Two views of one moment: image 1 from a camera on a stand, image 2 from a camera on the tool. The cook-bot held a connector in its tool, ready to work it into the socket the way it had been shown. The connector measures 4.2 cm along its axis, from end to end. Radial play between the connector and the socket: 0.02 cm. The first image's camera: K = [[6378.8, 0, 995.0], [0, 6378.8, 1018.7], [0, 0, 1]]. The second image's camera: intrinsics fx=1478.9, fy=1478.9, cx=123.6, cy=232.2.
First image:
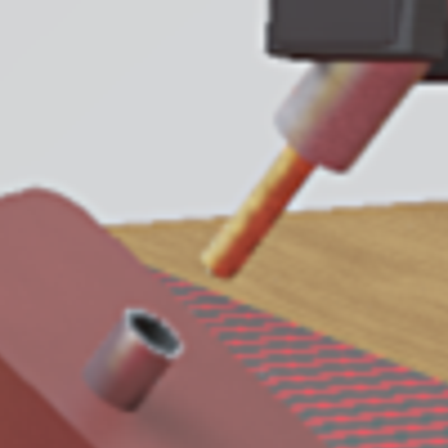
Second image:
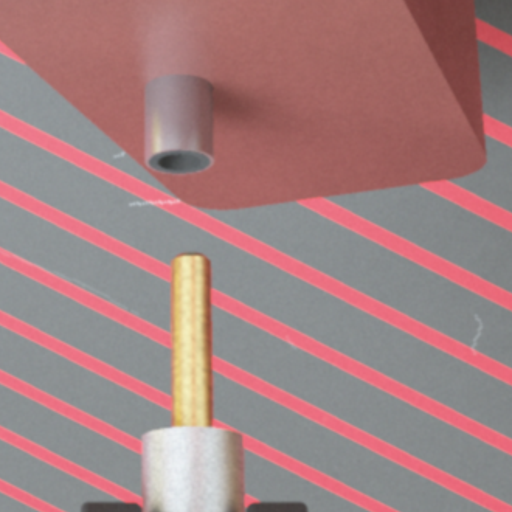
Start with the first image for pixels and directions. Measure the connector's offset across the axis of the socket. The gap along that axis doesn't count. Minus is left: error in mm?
1.3 mm

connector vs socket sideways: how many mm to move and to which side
1.3 mm, left

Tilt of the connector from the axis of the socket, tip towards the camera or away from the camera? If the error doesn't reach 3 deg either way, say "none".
none

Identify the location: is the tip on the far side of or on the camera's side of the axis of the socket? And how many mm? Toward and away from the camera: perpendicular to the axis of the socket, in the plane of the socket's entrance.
far side, 0.3 mm
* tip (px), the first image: x=215, y=270
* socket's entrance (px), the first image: x=153, y=332
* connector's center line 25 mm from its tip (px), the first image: x=351, y=90
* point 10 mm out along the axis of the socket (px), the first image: x=206, y=261
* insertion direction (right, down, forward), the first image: [-0.60, 0.67, 0.44]
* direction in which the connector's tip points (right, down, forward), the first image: [-0.60, 0.67, 0.44]
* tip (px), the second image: x=190, y=256
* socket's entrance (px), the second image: x=179, y=161
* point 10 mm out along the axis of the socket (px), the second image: x=180, y=256
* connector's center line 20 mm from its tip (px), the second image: x=192, y=458
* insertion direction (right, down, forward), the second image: [0.01, -0.94, 0.33]
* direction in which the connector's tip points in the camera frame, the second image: [0.01, -0.94, 0.33]
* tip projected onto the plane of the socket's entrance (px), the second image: x=190, y=164
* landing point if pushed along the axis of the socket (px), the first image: x=164, y=338
